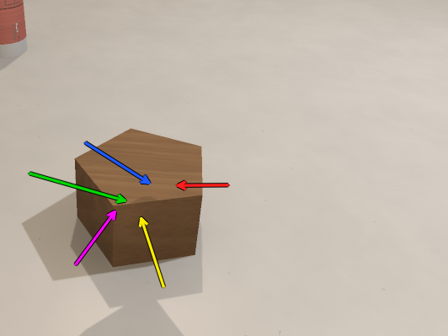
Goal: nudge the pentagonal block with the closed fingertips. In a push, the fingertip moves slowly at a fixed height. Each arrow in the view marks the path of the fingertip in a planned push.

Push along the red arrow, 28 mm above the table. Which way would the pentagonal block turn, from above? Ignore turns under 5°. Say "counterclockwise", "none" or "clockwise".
none
